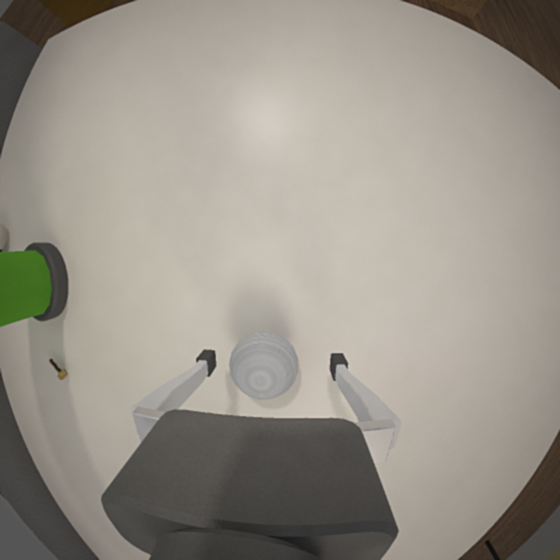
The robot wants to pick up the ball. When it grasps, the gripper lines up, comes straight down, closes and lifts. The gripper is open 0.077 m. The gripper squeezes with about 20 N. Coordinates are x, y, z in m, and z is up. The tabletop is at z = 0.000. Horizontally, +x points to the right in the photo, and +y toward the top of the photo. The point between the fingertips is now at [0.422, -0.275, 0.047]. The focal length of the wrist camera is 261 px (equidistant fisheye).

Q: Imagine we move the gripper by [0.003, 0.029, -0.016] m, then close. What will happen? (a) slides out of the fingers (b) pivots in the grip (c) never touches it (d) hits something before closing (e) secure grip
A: c

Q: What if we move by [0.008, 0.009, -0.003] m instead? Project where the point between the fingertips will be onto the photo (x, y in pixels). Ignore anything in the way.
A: [284, 347]

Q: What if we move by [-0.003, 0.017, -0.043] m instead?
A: [272, 320]

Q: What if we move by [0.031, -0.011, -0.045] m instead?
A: [312, 351]

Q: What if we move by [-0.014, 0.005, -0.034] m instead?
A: [257, 337]

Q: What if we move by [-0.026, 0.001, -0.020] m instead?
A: [239, 347]

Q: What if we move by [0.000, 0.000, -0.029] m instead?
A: [274, 346]
